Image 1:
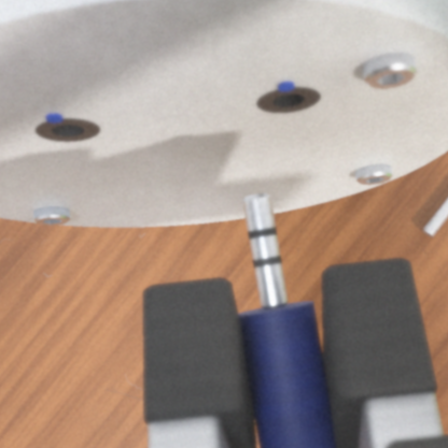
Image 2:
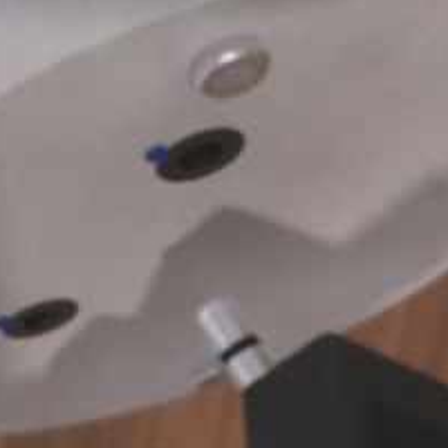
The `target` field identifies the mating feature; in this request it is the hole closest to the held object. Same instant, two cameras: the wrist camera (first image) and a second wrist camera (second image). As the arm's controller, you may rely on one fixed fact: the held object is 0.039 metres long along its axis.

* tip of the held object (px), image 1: (255, 195)
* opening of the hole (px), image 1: (288, 100)
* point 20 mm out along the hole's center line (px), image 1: (306, 258)
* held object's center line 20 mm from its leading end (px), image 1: (283, 355)
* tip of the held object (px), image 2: (211, 303)
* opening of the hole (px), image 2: (200, 155)
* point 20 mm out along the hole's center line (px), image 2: (288, 366)
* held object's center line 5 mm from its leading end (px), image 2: (242, 353)
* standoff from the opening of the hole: 11.4 mm
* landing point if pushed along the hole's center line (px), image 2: (165, 190)
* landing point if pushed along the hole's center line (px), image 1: (246, 106)
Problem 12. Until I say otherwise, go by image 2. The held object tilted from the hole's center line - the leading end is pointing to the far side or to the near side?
near side
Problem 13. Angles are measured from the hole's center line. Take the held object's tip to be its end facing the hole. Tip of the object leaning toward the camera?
Yes
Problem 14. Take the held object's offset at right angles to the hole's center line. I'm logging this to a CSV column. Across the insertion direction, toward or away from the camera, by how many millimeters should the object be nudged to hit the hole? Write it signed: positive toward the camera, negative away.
3.6
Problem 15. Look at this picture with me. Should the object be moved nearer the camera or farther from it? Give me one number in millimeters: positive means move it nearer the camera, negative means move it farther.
+3.6 mm
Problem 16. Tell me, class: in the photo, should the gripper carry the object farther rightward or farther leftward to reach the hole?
It should carry it farther rightward.
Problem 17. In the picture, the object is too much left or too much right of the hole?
Too much left
